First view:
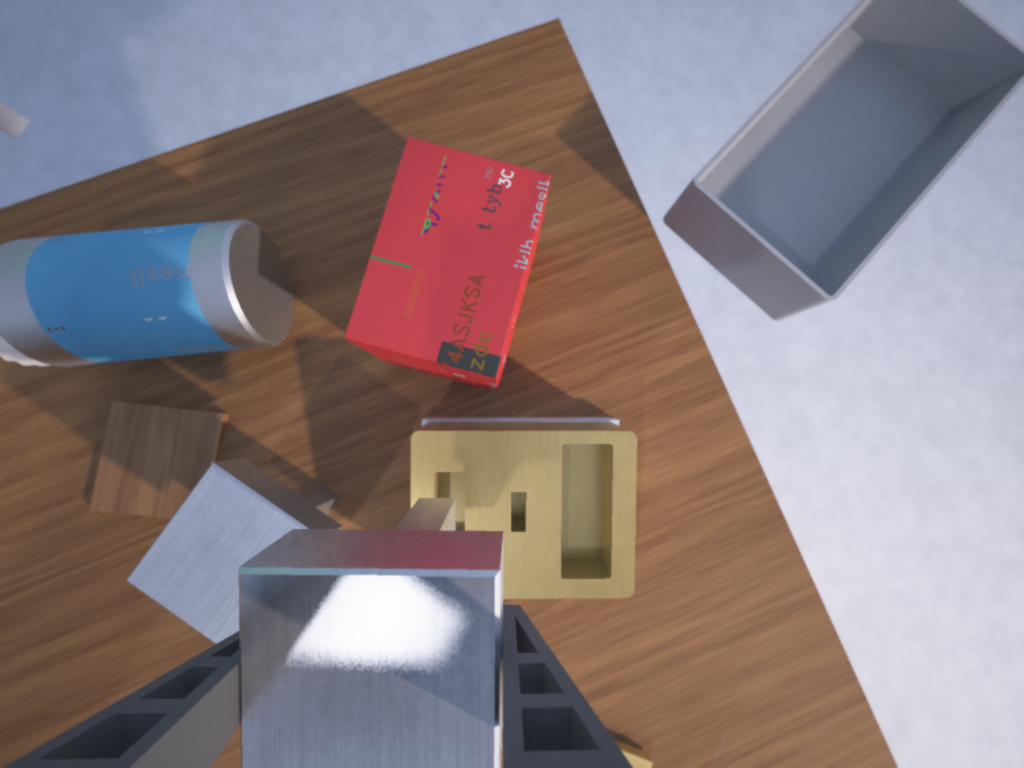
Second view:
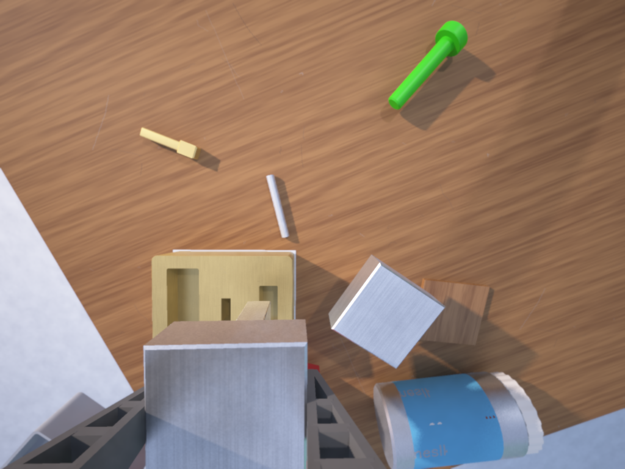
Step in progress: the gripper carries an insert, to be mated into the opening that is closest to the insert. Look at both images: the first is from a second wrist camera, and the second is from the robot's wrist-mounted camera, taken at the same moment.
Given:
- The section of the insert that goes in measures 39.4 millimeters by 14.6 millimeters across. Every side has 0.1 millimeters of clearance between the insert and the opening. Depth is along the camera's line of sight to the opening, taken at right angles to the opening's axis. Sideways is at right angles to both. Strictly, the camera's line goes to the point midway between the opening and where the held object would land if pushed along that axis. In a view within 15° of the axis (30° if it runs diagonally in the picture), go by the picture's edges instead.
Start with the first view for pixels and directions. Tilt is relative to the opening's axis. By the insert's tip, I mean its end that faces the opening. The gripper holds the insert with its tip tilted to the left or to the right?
The tip is tilted to the right.
